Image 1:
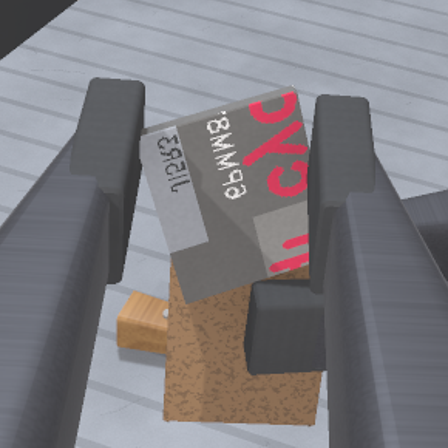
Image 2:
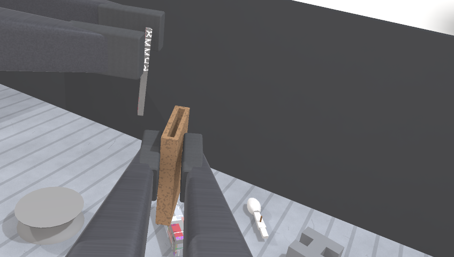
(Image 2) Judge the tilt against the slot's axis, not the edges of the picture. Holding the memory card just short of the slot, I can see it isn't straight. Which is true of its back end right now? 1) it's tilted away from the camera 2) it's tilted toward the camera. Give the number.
1

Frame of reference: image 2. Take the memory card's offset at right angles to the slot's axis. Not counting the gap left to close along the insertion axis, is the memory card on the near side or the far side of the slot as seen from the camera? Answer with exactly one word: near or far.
far

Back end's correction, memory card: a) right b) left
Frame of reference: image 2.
b

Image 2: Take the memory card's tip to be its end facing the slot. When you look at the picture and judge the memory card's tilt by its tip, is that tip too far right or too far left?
The tip is too far left.

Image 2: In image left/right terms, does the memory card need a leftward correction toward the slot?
No

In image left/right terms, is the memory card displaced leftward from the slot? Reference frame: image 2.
Yes

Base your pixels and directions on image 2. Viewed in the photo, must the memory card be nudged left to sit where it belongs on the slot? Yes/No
No
